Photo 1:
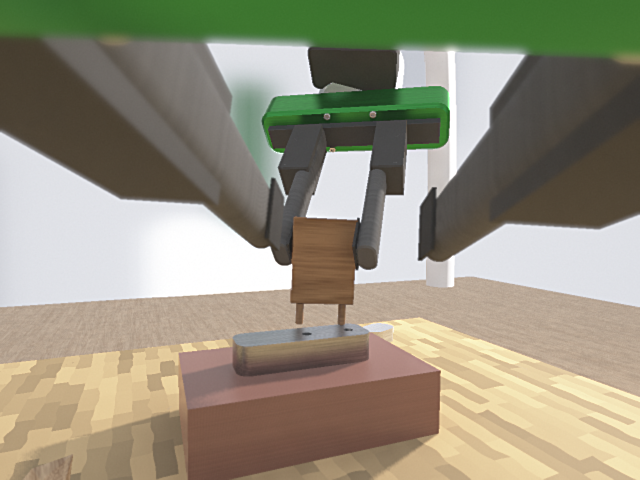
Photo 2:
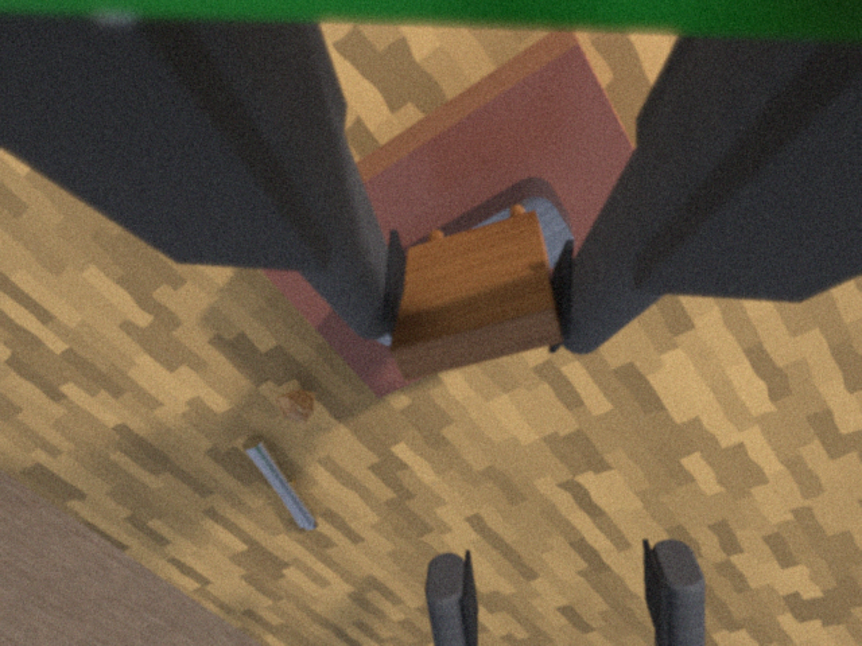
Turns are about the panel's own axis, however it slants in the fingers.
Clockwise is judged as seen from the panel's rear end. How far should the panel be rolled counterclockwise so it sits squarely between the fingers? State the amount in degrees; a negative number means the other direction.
-21.1
